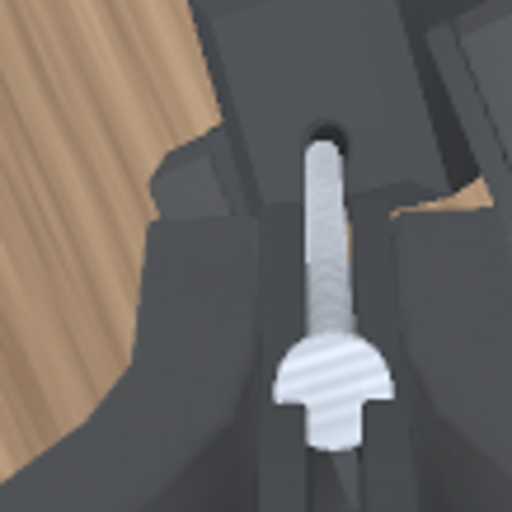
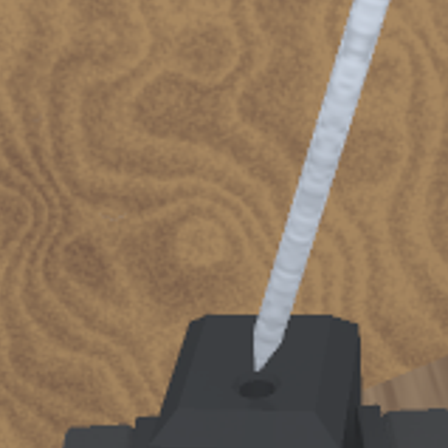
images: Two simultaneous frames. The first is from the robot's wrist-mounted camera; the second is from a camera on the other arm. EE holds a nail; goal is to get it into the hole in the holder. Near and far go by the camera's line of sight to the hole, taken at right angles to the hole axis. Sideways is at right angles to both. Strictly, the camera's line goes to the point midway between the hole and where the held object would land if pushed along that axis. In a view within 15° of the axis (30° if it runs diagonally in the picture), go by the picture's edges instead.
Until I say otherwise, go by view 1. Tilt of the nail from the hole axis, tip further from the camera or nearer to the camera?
Further
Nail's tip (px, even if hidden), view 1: (322, 148)
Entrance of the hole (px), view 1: (326, 146)
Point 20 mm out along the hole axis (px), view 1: (239, 193)
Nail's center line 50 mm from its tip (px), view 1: (328, 284)
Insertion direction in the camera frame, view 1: [0.32, -0.15, 0.93]
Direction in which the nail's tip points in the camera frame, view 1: [0.00, -0.14, 0.99]
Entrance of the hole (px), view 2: (256, 384)
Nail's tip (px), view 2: (257, 370)
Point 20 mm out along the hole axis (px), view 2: (240, 182)
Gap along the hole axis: 1 mm
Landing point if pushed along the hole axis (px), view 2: (258, 384)
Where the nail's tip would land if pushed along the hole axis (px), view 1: (328, 145)
